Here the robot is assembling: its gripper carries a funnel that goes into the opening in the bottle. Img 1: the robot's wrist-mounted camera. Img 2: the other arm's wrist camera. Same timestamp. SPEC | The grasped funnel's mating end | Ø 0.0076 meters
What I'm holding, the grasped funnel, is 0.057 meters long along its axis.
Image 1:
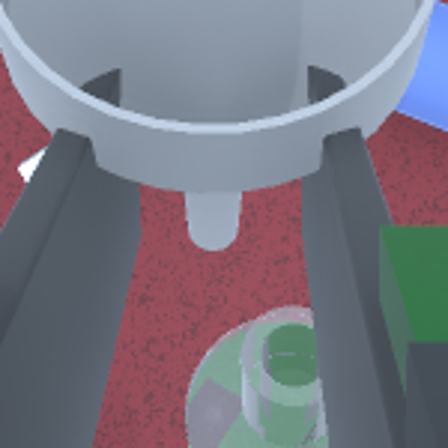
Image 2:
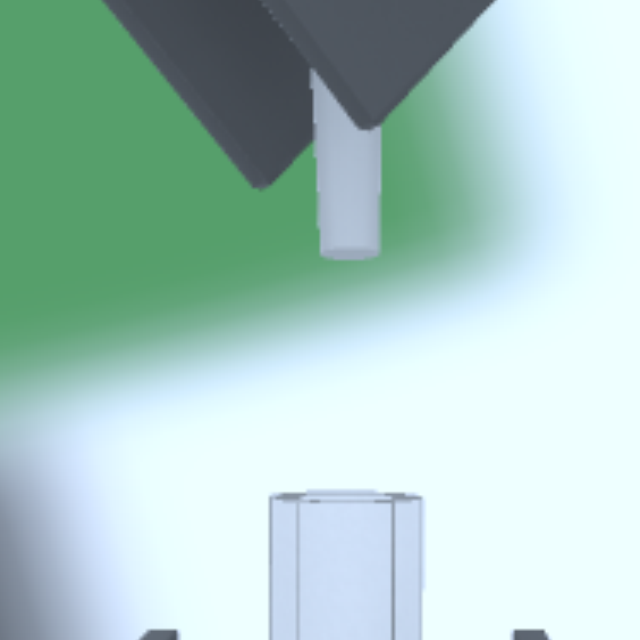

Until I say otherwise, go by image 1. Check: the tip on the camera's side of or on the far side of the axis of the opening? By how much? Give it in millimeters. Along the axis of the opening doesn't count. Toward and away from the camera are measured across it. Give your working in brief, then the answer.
Image 1: tip at [213, 228], opening at [294, 354]
Image 2: tip at [350, 254], opening at [346, 497]
Let g be the gap along the axis, d the offset away from image 1's camera, and s the offset to the right in image 1
s ≈ -10.7 mm
In image 1 it looks 14.4 mm out along the axis: 0.36 g + 0.93 d + 0.08 s = 14.4
In image 2 it looks 24.6 mm out along the axis: 1.0 g - 0.04 d + 0.07 s = 24.6
Solving: g = 25.6 mm, d = 6.5 mm
=> 6.5 mm to the far side
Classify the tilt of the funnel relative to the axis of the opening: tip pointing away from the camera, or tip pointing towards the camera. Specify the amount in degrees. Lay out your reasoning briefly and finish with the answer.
Tip at [213, 228]
30 mm back along its center line: [212, 103]
If it were straight, that would be at [205, 93]
The difference has a component of 9.2 px towards the camera
At about 8.26 px/mm, that's 9.2 / 8.26 = 1.1 mm
Its rear end leans asin(1.1 / 30) = 2° that way, so its tip points away from the camera
=> 2° away
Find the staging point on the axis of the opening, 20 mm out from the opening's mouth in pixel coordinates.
[299, 295]
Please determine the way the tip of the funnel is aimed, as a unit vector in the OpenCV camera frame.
[-0.02, 0.48, 0.88]
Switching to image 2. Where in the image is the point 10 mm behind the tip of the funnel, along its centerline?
[348, 152]
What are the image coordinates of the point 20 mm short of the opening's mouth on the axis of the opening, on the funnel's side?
[346, 282]
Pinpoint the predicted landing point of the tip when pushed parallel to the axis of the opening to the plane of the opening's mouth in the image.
[349, 506]
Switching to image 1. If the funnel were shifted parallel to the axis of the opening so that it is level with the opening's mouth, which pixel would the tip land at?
[217, 311]
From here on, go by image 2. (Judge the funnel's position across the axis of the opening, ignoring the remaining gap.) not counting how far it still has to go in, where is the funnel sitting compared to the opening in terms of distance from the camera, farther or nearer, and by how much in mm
farther, 12.4 mm
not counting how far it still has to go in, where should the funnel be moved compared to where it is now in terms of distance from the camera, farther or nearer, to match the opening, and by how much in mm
nearer, 12.4 mm
